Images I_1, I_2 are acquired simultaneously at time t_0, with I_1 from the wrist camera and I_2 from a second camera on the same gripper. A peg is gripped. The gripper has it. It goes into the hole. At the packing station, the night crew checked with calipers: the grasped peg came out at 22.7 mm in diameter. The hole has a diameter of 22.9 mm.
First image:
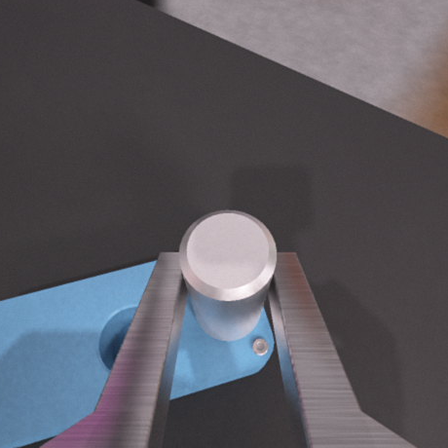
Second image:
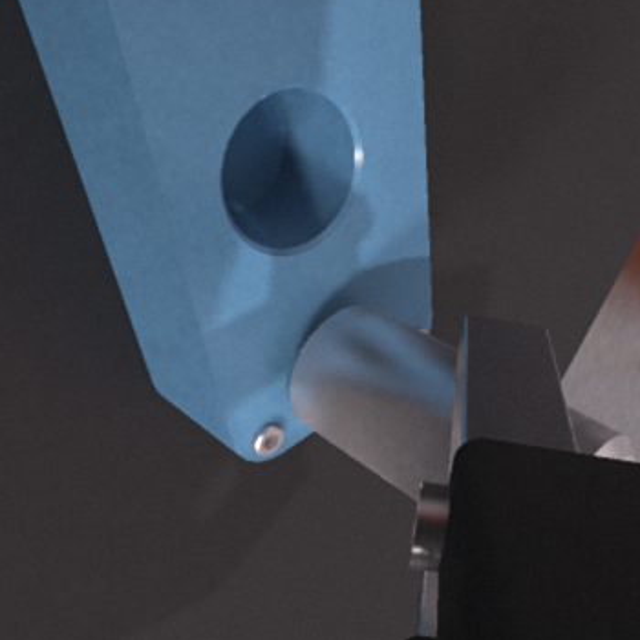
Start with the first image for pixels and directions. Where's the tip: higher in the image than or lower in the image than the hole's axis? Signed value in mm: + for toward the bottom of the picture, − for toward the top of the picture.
-10.3

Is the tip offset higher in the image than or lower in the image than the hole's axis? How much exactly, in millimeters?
10.3 mm higher

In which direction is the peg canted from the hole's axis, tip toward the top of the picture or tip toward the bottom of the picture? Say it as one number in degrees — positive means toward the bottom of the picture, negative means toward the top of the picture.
0
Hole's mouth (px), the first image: (132, 339)
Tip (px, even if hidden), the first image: (227, 308)
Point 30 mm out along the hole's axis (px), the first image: (107, 318)
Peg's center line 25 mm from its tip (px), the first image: (227, 285)
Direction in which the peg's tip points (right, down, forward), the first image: [0.00, 0.48, 0.88]
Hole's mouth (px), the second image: (297, 173)
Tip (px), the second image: (337, 362)
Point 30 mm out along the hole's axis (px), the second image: (460, 239)
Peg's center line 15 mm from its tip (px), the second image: (401, 400)
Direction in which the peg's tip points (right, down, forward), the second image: [-0.78, -0.38, 0.51]
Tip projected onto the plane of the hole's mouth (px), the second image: (331, 359)
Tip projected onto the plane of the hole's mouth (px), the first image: (227, 309)

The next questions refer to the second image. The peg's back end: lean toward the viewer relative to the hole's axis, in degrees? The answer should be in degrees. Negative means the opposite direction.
0
